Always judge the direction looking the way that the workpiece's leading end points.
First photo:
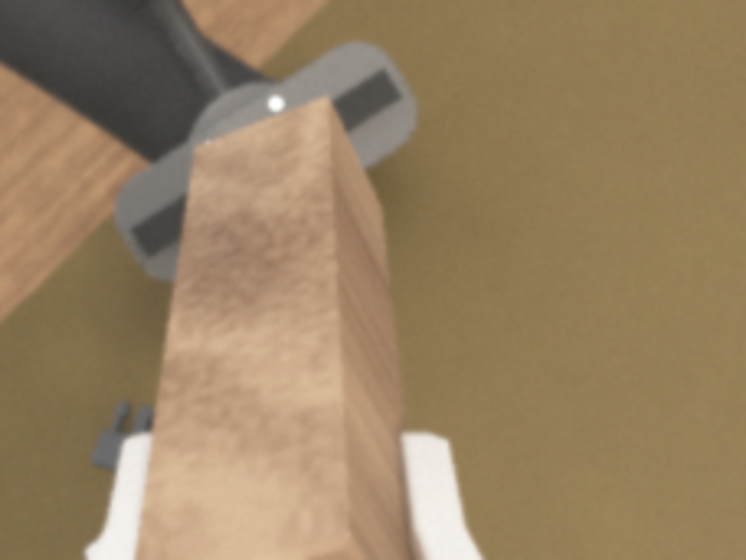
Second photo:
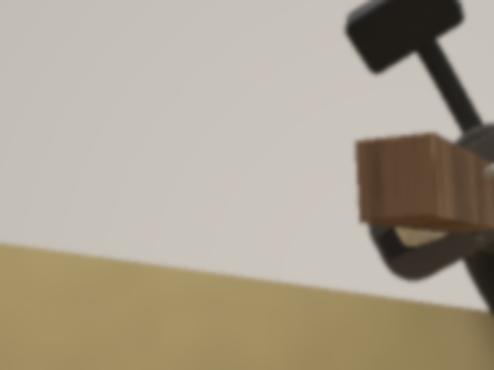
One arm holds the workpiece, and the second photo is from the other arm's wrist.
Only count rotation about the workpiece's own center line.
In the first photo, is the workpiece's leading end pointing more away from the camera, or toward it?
Away
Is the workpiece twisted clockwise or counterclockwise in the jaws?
Counterclockwise
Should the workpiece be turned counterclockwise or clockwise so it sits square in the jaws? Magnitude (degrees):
Clockwise, 24°
